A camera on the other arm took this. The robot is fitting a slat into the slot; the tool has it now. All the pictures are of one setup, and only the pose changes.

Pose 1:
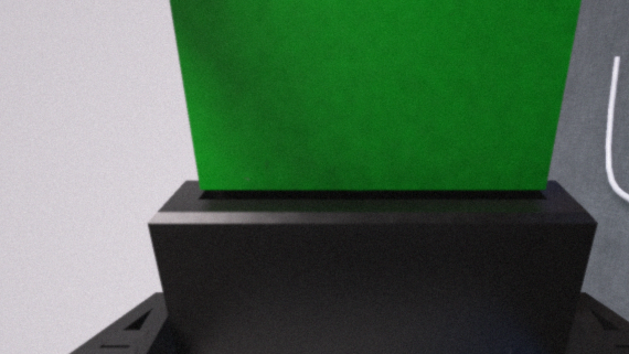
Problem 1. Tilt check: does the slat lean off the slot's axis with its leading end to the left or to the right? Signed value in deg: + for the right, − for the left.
0.0

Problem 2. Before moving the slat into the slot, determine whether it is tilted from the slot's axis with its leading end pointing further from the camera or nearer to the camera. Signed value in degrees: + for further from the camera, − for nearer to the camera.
0.0

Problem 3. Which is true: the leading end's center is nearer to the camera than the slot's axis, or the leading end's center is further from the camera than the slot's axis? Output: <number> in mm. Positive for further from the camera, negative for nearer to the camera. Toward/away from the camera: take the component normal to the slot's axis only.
0.0
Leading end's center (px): (372, 184)
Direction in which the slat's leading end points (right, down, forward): [0.00, 0.87, 0.49]

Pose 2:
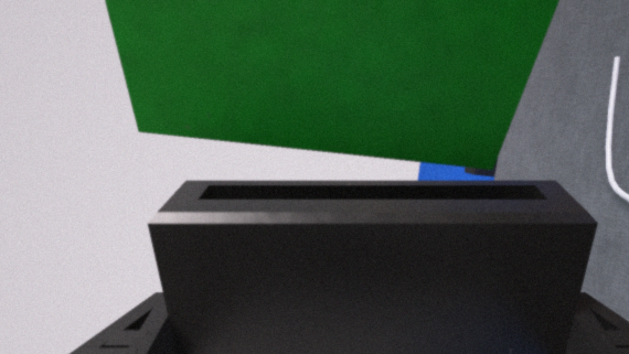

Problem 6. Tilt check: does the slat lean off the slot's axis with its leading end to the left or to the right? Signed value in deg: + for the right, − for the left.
-6.0

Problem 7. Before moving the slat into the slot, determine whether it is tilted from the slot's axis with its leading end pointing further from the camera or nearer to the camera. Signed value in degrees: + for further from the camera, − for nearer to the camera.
20.8

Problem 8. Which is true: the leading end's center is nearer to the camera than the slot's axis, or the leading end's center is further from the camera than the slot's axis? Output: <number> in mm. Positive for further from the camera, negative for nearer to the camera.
1.2
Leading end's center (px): (321, 141)
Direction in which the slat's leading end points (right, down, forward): [-0.11, 0.64, 0.76]

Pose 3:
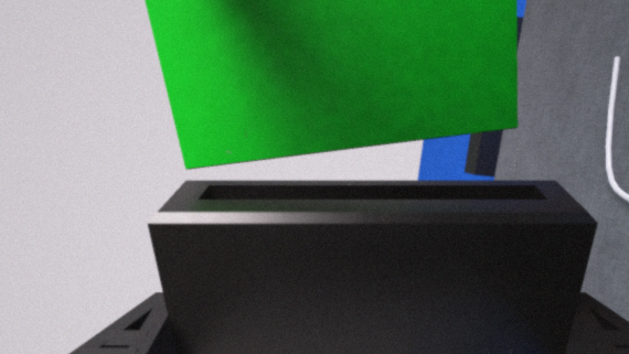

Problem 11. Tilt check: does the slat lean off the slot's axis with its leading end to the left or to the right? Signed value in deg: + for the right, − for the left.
6.9

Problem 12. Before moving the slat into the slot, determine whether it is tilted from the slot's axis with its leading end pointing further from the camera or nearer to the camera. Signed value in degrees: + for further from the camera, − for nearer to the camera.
-8.6

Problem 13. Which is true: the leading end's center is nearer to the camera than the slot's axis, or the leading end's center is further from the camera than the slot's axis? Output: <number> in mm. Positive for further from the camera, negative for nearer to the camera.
6.1
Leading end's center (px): (350, 147)
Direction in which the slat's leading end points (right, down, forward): [0.12, 0.93, 0.36]
